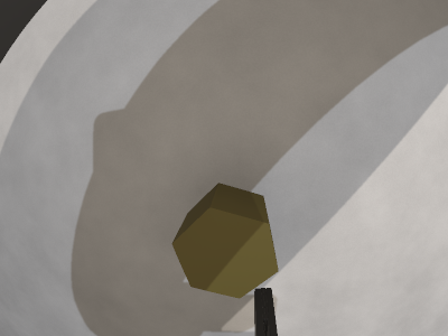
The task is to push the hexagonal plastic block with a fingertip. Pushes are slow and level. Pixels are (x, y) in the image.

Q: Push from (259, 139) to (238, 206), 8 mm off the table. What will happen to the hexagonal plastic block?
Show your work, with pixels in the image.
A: In the image, it goes mostly down.
The center of mass is at (228, 239). Projected to the push's height, it's at (229, 230).
The push's line passes through the center of mass.
Pushing down, through the center of mass, slides it with almost no turn.
Answer: It slides along with almost no turn.
